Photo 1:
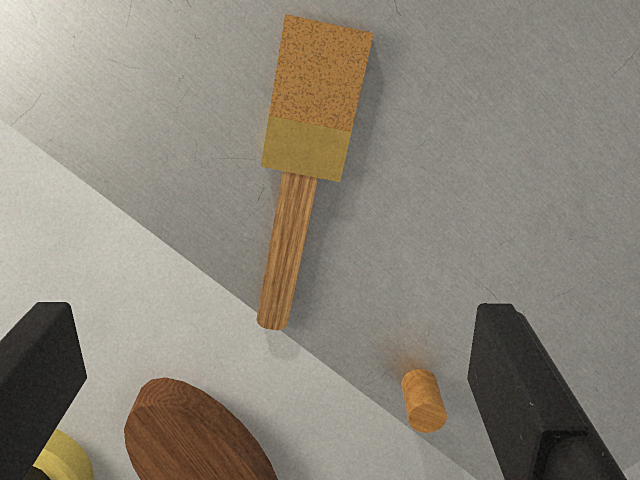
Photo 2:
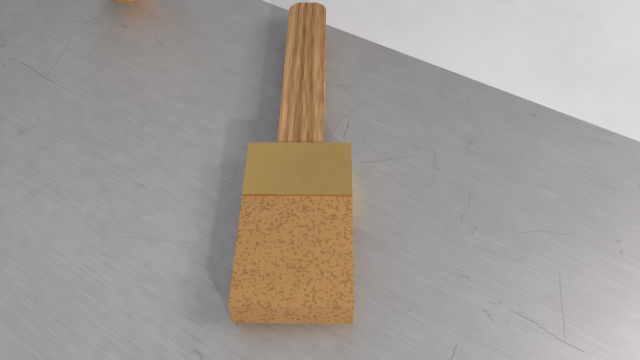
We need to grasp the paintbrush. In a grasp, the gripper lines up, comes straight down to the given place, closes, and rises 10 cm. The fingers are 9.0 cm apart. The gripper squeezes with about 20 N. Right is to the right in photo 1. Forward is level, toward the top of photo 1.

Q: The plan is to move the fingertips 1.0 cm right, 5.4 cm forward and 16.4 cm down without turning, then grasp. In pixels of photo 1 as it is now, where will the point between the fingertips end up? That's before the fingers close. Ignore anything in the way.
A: (323, 38)

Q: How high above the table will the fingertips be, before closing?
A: 0.3 cm

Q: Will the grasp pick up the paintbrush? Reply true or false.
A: true

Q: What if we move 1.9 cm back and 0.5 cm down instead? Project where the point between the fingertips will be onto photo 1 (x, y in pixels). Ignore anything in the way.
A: (279, 394)

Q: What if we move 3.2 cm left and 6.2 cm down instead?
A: (195, 232)

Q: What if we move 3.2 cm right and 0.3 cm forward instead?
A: (415, 332)
